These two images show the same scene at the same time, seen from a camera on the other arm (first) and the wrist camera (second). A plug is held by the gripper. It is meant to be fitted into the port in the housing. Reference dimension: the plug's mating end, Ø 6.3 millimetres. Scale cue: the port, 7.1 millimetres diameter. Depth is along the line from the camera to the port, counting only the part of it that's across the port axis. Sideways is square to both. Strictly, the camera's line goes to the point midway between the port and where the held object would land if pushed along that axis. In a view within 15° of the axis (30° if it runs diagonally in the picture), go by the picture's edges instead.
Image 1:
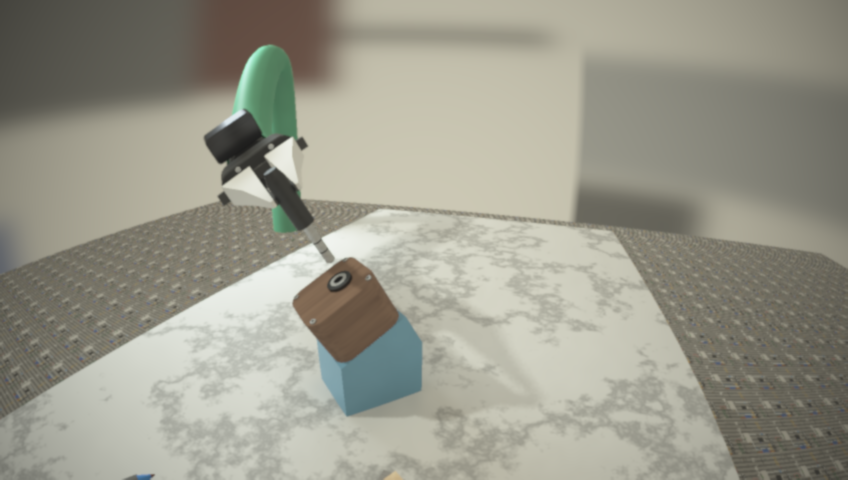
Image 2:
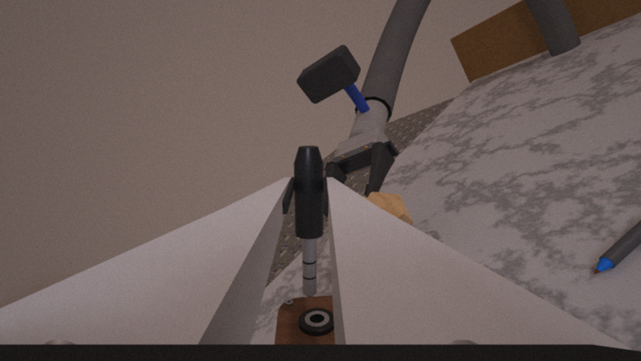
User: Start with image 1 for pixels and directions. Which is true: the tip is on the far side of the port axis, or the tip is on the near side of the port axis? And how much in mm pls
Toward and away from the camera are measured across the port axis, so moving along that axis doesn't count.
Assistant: far side, 1 mm

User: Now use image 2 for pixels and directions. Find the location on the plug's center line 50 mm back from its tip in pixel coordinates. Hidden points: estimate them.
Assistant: (308, 190)

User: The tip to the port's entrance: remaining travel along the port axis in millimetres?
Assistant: 13 mm

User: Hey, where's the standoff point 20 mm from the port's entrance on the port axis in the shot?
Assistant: (315, 280)

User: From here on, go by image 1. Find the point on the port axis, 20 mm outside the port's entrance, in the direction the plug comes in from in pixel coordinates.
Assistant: (322, 256)

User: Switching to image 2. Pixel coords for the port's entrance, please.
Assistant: (317, 318)

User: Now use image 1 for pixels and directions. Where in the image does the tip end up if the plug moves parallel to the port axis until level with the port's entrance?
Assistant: (341, 276)

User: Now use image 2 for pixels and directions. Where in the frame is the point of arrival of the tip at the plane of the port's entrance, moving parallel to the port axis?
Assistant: (310, 319)

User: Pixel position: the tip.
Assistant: (309, 294)

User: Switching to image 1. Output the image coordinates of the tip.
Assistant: (331, 261)

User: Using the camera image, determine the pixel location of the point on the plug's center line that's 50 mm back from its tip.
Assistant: (287, 197)

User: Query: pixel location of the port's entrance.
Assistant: (338, 279)
